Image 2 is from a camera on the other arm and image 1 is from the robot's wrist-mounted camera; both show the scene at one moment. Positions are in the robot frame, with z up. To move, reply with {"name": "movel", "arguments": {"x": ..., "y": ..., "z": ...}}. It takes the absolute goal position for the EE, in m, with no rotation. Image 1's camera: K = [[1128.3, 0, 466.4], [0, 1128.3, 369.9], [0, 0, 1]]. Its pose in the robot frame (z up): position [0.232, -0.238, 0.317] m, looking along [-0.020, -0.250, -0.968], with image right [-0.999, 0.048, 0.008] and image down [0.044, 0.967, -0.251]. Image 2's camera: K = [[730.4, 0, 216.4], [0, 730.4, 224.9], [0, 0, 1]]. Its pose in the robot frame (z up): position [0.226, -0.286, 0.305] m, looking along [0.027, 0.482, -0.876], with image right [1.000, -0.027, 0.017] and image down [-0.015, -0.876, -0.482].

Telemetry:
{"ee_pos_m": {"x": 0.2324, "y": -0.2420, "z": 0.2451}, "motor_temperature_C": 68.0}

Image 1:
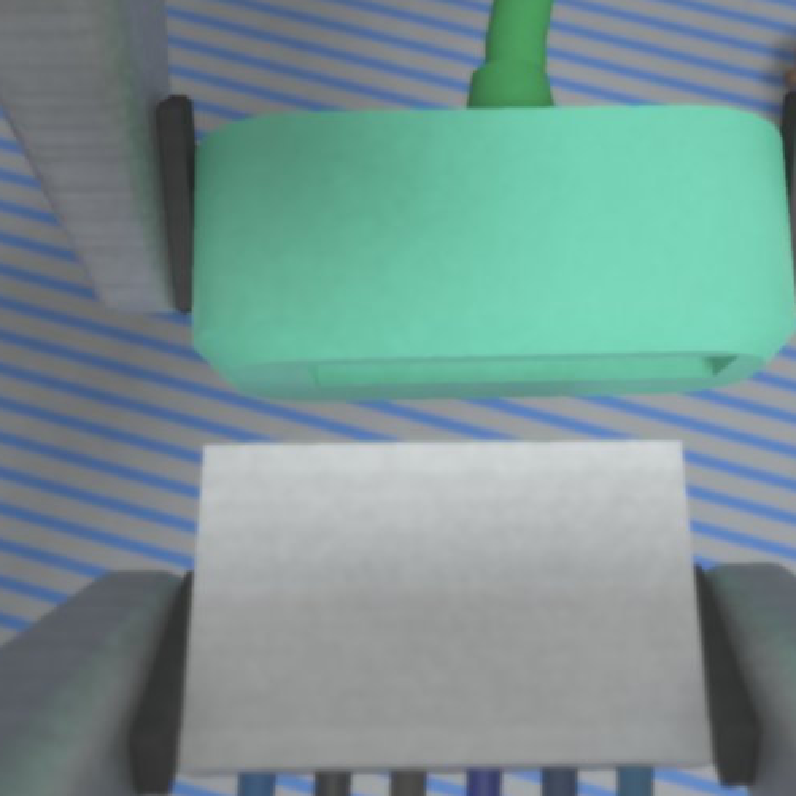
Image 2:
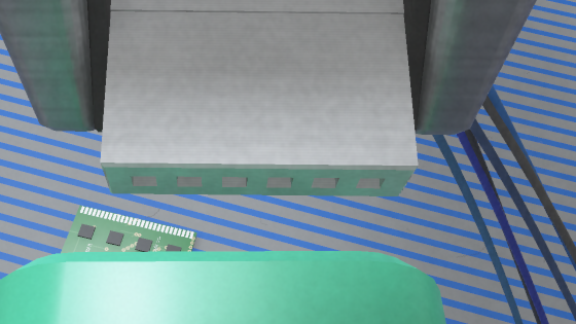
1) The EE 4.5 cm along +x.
{"name": "movel", "arguments": {"x": 0.2774, "y": -0.2420, "z": 0.2451}}
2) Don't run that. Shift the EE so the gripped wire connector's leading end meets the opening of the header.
{"name": "movel", "arguments": {"x": 0.2269, "y": -0.2489, "z": 0.2386}}
